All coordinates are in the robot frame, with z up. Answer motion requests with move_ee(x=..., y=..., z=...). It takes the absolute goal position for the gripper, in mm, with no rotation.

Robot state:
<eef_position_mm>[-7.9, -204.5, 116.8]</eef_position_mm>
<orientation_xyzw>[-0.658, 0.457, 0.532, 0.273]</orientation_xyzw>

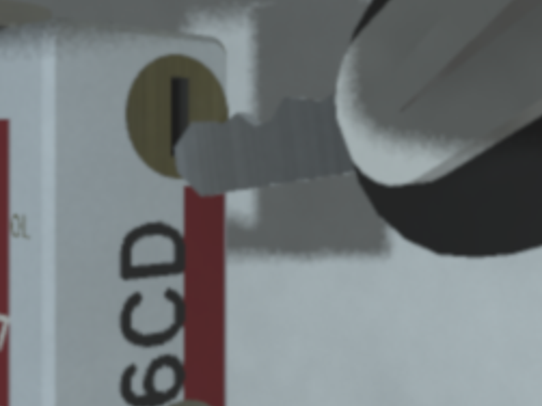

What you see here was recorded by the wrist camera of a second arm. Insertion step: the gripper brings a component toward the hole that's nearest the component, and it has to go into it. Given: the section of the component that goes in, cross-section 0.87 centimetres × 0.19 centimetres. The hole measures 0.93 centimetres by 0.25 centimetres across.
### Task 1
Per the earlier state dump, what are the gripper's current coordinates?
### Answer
[-7.9, -204.5, 116.8]
